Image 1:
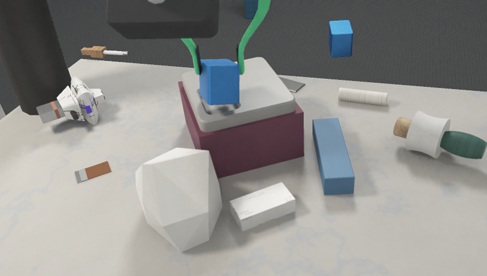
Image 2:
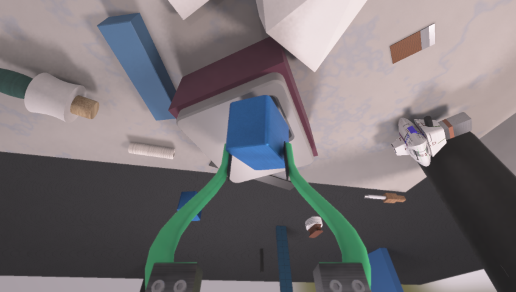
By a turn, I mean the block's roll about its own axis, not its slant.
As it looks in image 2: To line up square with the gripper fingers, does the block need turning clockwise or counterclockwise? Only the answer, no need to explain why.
Clockwise

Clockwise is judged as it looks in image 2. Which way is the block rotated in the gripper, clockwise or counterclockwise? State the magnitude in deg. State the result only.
Counterclockwise, 23°
